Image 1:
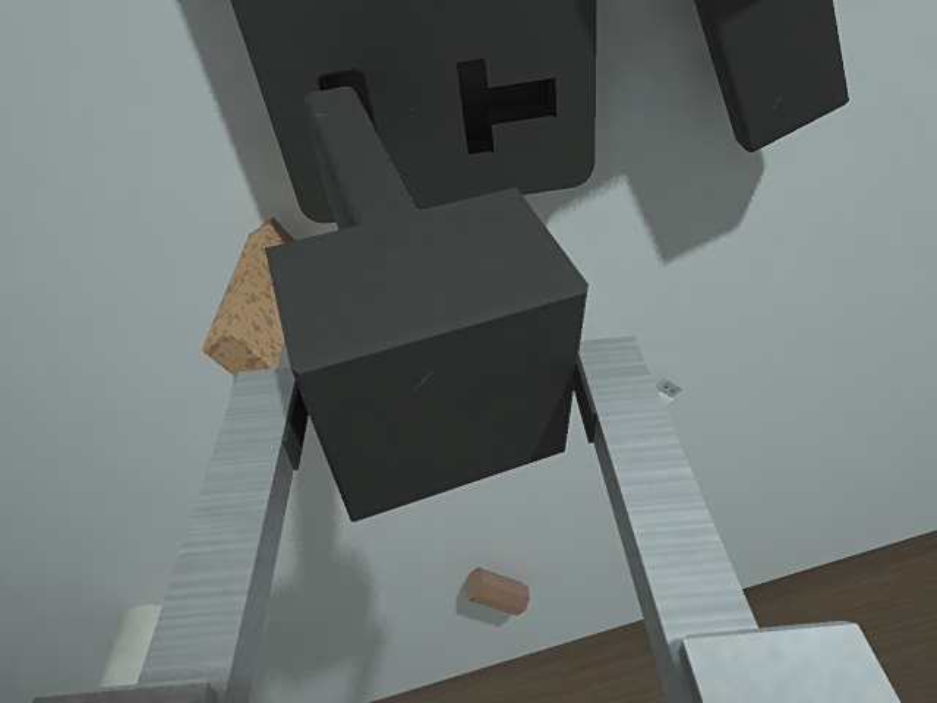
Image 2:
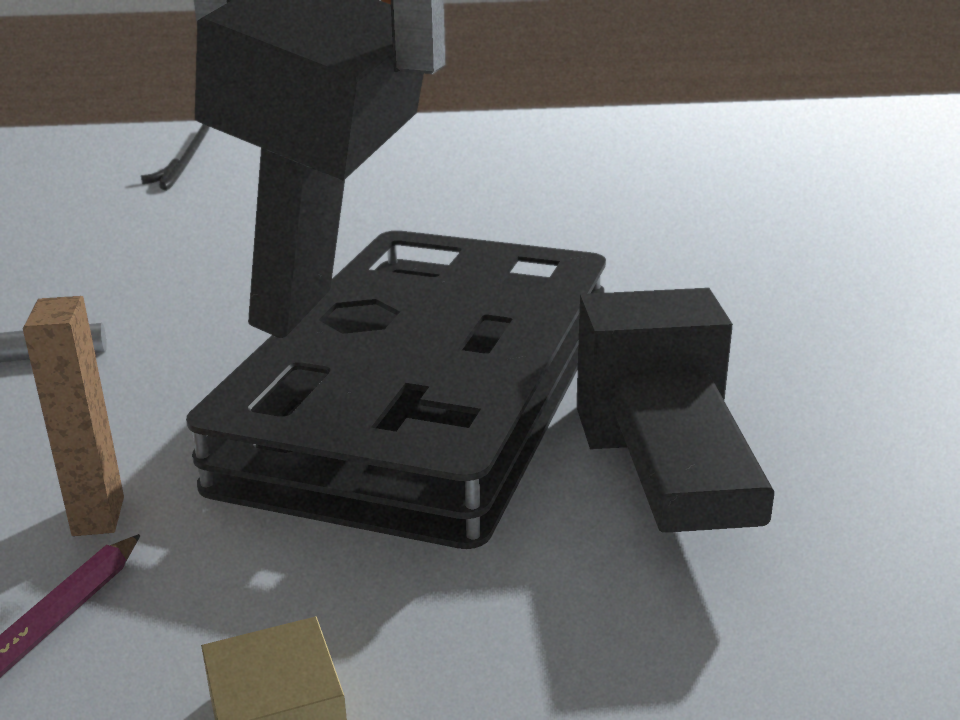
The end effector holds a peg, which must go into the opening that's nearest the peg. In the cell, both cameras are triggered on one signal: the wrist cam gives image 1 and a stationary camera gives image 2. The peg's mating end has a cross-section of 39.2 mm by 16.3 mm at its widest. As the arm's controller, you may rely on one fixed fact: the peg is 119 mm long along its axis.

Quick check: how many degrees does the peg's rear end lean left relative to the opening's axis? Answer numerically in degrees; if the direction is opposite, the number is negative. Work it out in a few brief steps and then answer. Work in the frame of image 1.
Leading end at (340, 147)
50 mm back along its center line: (376, 232)
If it were straight, that would be at (322, 220)
The difference has a component of 55.9 px right
At about 3.75 px/mm, that's 55.9 / 3.75 = 14.9 mm
Its rear end leans asin(14.9 / 50) = 17° that way, so its leading end points left
So: -17
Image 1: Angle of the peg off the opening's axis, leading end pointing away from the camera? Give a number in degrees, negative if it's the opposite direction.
-1
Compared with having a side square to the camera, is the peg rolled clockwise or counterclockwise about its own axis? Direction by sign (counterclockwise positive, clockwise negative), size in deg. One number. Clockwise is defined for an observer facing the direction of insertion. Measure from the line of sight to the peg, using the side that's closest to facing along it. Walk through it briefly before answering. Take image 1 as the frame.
Across its leading end, its midline runs from (318, 152) to (361, 142)
Square to the camera, that would run from (319, 155) to (360, 139)
So it's rolled about 10° clockwise
So: -10
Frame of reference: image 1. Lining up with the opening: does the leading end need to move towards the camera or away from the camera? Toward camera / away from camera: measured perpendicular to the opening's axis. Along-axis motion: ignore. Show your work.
Image 1: leading end at (340, 147), opening at (352, 129)
Image 2: leading end at (290, 306), opening at (290, 388)
Let g be the gap along the axis, d the offset away from image 1's camera, and s the offset to the right in image 1
s ≈ -2.7 mm
In image 1 it looks 6.7 mm out along the axis: 0.36 g + 0.93 d + 0.01 s = 6.7
In image 2 it looks 31.7 mm out along the axis: 0.87 g - 0.27 d - 0.41 s = 31.7
Solving: g = 33.4 mm, d = -5.7 mm
So: away
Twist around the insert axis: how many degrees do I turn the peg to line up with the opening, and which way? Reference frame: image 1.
3°, counterclockwise
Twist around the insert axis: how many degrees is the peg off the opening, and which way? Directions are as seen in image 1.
3°, clockwise
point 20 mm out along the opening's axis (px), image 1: (347, 150)
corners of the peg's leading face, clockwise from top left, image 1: (304, 95), (351, 86), (370, 191), (330, 201)
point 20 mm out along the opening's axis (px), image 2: (285, 343)
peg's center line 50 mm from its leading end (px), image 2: (301, 198)
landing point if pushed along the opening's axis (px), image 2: (298, 380)
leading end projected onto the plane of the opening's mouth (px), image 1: (348, 112)
